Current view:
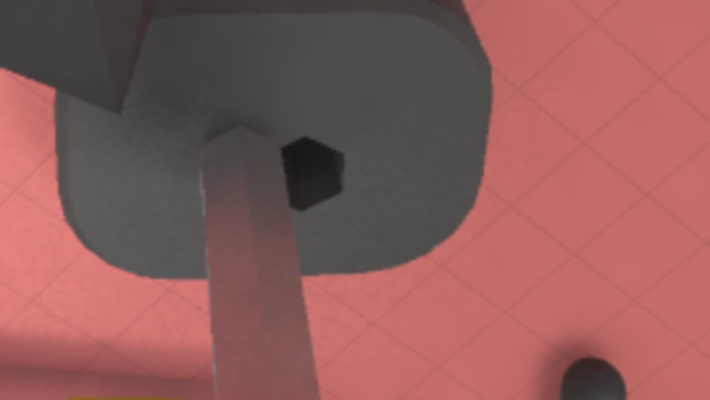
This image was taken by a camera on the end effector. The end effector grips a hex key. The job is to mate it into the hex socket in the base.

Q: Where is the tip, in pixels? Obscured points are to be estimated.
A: (239, 160)
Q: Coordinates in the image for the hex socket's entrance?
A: (303, 174)
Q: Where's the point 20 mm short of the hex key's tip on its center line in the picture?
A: (255, 296)
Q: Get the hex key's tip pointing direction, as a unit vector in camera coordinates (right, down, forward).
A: [-0.08, -0.43, 0.90]
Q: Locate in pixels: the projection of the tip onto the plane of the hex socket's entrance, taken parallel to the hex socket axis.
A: (239, 154)
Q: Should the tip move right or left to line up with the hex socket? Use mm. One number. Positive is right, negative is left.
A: +6.1
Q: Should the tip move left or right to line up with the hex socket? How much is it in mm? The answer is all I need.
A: 6.1 mm right
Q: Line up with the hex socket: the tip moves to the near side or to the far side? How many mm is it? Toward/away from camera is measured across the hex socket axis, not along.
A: 3.8 mm to the far side
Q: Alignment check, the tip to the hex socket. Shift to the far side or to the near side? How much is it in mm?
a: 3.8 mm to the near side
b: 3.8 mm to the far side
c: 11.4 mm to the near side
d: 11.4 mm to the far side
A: b
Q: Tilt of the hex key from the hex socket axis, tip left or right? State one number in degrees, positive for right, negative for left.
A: 0
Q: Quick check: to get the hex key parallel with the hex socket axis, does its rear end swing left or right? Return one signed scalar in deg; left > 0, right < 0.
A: 0
